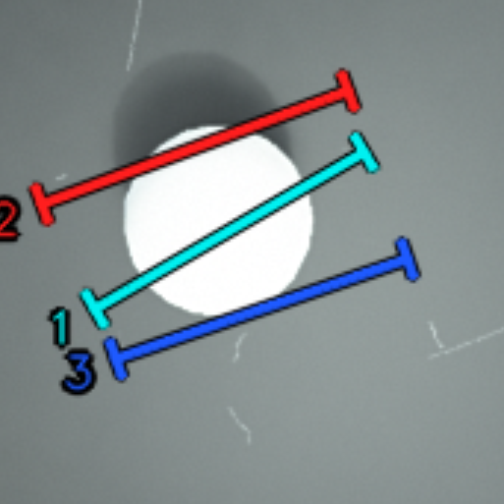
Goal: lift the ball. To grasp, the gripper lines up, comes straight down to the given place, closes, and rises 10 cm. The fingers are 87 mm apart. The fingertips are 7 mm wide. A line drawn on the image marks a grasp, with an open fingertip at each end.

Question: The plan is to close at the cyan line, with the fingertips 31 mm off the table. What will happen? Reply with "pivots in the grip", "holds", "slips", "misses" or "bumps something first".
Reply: holds
